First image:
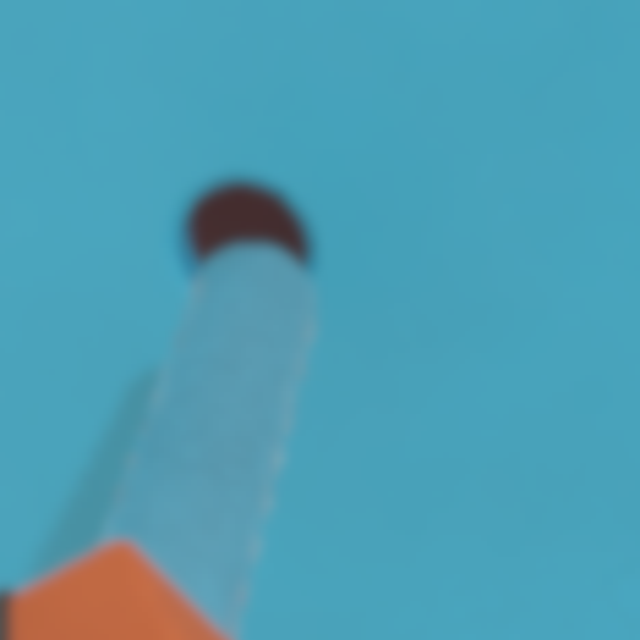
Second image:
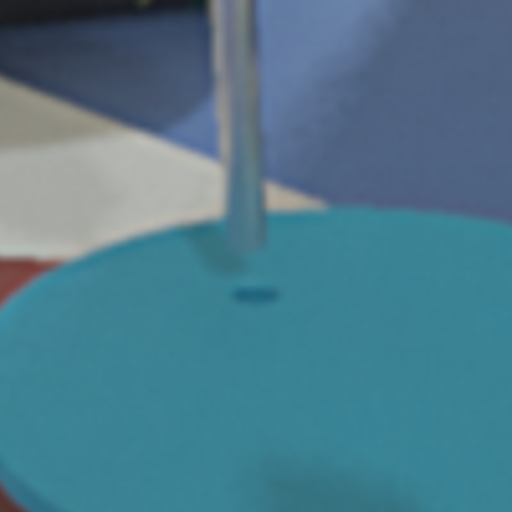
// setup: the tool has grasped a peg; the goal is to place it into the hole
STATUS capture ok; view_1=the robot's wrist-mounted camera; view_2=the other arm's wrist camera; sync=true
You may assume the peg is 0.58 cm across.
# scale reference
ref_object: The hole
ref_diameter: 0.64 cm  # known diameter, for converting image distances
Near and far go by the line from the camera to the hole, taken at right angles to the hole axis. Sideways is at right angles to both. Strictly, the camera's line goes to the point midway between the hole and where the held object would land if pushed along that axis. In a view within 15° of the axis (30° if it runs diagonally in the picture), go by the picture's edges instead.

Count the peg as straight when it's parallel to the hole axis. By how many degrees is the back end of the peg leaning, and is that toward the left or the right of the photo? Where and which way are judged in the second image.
4.4°, toward the left.

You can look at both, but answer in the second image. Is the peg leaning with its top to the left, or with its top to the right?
Top to the left

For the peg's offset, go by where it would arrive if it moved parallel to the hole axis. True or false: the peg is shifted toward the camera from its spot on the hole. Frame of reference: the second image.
True

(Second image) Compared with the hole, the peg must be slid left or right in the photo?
Right

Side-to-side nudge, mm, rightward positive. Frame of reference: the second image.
1.5 mm

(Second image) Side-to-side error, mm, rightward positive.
-1.5 mm
